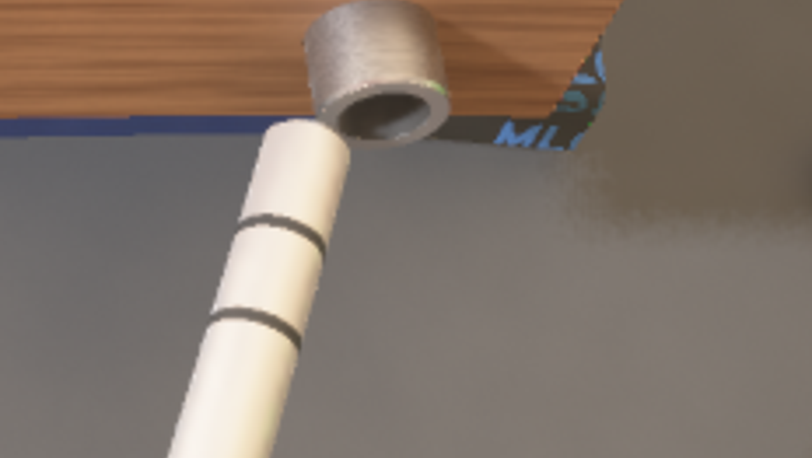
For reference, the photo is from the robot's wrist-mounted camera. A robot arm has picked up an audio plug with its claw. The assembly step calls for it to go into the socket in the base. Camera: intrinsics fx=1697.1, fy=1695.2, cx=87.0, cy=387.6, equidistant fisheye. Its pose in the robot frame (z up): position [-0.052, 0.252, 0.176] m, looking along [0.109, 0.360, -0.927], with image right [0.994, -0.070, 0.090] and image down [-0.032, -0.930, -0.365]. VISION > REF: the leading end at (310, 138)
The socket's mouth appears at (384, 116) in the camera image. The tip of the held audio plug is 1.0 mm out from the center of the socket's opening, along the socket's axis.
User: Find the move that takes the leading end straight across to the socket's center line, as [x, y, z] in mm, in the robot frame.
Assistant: [5.3, 0.0, 1.5]

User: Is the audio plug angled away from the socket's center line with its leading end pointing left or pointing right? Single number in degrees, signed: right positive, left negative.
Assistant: +19

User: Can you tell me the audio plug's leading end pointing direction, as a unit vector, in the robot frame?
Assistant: [0.36, 0.93, -0.05]

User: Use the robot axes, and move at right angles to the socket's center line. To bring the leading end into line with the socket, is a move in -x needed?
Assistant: no

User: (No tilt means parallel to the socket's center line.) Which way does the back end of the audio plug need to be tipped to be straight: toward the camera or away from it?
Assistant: The back end needs to be tipped away from the camera.

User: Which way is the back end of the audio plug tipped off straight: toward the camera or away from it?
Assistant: The back end is tipped toward the camera.

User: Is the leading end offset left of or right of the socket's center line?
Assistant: left

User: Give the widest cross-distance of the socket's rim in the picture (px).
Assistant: 95 px

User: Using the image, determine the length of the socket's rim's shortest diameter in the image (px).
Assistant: 46 px

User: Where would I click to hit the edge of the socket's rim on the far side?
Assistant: (386, 138)

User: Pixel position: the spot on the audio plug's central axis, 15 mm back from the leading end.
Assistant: (260, 313)

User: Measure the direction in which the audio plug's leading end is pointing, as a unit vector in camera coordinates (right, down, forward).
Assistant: [0.29, -0.86, 0.42]

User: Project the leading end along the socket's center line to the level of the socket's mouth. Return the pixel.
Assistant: (308, 126)

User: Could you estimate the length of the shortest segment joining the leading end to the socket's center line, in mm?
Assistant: 5.5 mm
